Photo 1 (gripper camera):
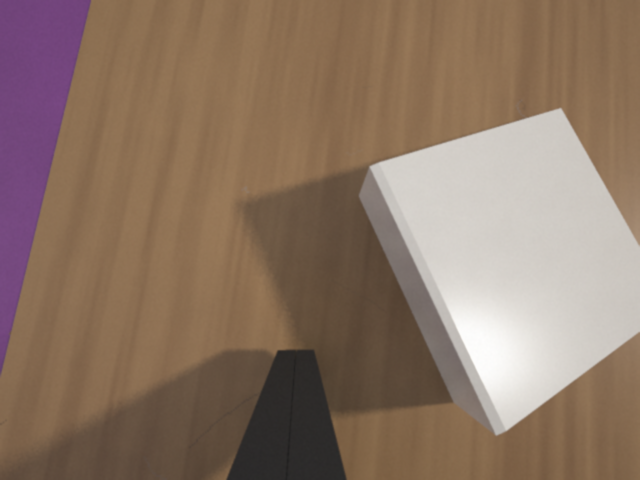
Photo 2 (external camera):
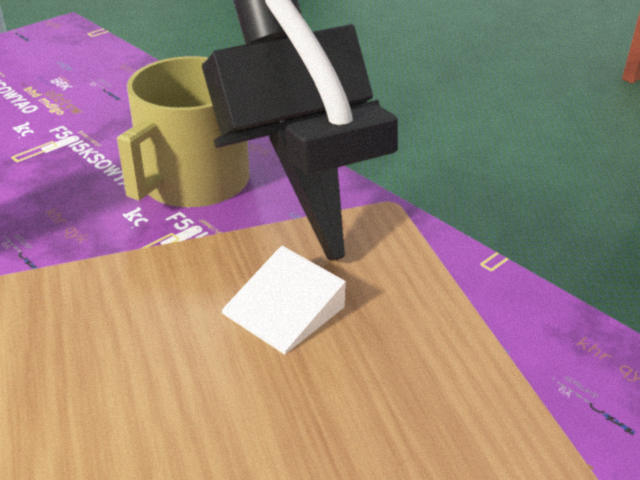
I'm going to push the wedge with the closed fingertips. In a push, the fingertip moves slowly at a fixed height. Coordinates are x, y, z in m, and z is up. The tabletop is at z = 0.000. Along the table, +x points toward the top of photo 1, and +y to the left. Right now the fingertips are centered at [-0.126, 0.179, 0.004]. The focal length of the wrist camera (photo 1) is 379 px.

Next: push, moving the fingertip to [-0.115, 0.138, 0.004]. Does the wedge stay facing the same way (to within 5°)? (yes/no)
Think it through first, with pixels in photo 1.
The push goes from [297, 367] to [471, 320].
In photo 1, it goes mostly right.
The center of mass is at [495, 257]. Projected to the push's height, it's at [488, 259].
The push's line passes below the center of mass.
Pushing right, below the center of mass, turns it counterclockwise.
Answer: no

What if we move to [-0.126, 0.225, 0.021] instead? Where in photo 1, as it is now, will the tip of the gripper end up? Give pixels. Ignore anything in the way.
[42, 383]

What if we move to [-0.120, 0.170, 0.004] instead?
[337, 339]

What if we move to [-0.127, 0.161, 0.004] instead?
[376, 371]
